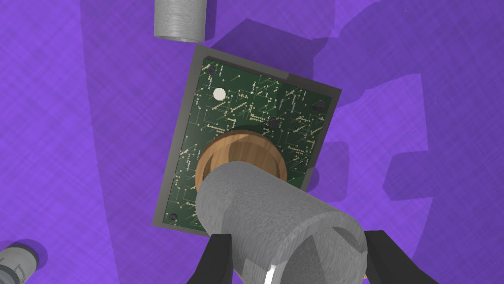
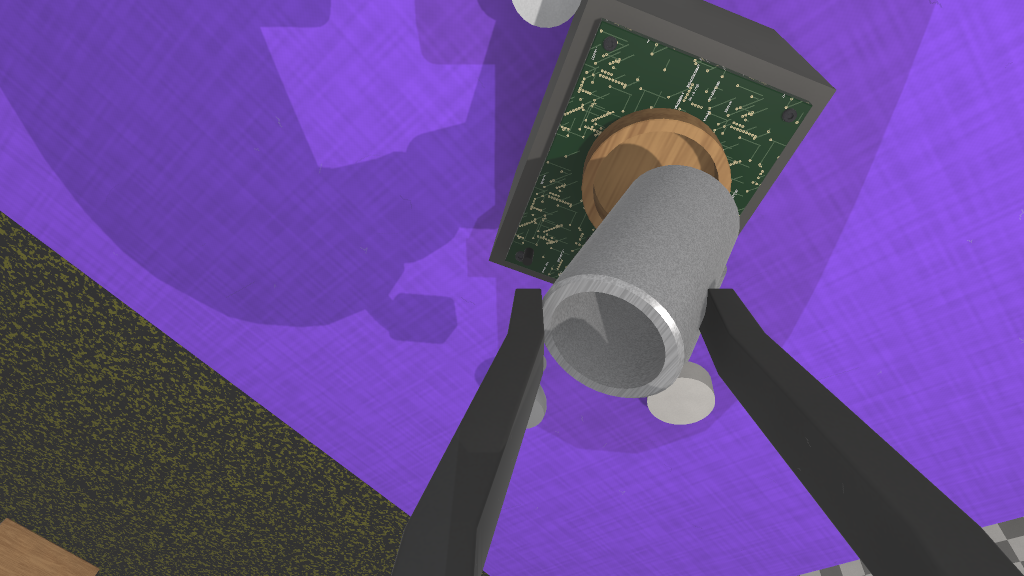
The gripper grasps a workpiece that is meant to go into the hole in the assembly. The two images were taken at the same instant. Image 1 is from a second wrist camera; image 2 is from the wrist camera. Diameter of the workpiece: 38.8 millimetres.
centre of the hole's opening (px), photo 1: (241, 179)
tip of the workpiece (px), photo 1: (233, 199)
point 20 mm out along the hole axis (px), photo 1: (245, 193)
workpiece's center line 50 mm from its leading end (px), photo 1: (291, 248)
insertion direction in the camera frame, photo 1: [-0.11, -0.24, 0.96]
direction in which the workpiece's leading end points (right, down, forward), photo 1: [-0.45, -0.17, 0.88]
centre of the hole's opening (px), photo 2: (654, 190)
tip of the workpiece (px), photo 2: (677, 220)
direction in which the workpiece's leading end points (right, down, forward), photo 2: [0.47, -0.54, 0.70]
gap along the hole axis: 23.4 mm
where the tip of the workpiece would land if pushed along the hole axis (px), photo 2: (671, 189)
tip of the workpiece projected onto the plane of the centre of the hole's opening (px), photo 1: (231, 181)
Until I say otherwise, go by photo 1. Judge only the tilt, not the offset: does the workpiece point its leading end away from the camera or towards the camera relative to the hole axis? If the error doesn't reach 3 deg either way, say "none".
none
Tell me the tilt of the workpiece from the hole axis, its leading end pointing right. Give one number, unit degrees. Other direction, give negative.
-20.5
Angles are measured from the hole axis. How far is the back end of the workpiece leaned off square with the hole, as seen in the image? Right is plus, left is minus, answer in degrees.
20.5°
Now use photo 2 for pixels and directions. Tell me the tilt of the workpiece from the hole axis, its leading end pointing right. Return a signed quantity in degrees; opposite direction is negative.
20.1
